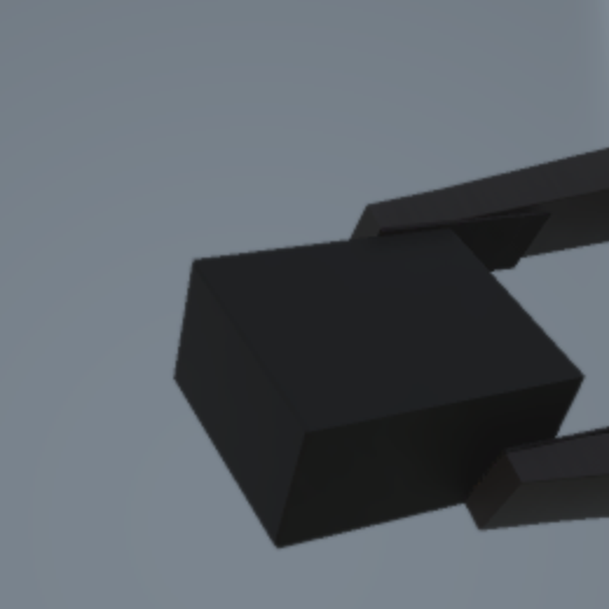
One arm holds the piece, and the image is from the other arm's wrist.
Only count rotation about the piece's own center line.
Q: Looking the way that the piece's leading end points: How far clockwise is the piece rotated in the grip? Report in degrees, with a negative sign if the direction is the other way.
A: 13
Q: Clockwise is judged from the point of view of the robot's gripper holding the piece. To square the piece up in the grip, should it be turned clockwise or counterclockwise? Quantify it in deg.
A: 13° counterclockwise
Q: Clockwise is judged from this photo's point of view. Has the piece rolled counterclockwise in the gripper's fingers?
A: yes
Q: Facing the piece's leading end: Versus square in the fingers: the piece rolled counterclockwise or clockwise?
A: counterclockwise
